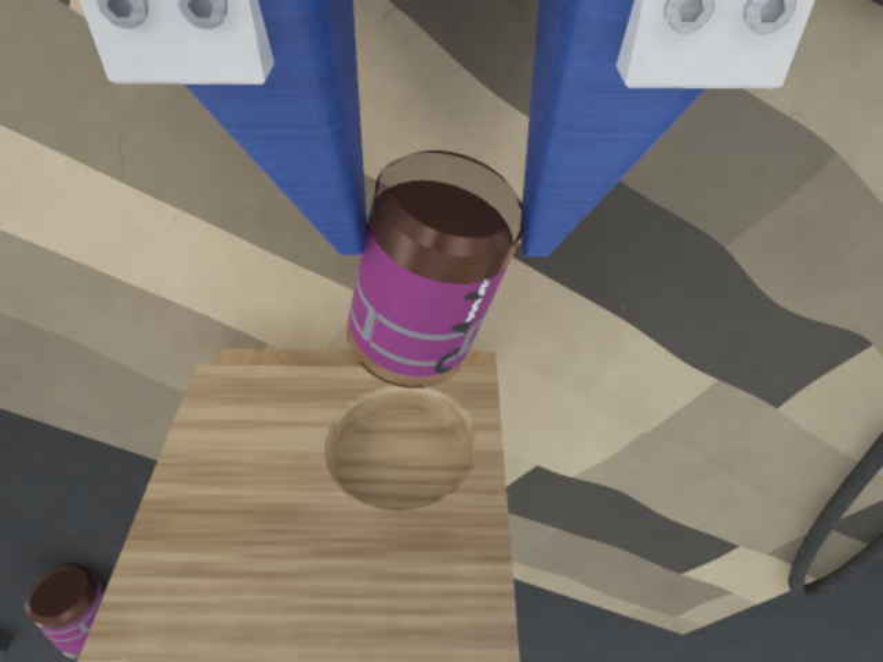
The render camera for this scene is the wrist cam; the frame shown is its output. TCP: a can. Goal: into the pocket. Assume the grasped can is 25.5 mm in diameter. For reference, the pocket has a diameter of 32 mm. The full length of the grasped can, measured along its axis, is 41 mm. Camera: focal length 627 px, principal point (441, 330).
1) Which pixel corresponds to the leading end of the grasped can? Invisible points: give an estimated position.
(405, 342)

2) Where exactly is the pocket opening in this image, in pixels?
(401, 441)

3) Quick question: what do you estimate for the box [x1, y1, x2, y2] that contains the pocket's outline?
[329, 387, 473, 505]

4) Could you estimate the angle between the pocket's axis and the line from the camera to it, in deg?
37°

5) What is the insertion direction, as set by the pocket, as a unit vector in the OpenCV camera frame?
[-0.01, 0.73, 0.69]

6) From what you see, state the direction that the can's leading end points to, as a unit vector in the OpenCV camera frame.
[-0.24, 0.62, 0.75]

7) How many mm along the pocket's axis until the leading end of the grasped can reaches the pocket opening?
21.1 mm

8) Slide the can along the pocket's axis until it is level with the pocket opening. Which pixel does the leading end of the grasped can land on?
(408, 407)

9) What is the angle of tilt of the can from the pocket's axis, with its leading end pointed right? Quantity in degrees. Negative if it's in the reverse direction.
-13

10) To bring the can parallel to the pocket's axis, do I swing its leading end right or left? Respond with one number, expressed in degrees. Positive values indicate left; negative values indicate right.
-13

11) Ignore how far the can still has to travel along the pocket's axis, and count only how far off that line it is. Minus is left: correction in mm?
-2.1 mm

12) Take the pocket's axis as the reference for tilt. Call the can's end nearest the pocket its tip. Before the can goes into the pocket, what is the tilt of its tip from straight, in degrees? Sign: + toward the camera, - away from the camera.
-8°

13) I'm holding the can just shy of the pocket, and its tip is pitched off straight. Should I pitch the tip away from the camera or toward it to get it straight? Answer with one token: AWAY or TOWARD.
TOWARD

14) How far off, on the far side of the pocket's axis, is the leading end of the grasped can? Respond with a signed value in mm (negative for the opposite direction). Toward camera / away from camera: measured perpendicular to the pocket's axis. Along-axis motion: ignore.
+9.8
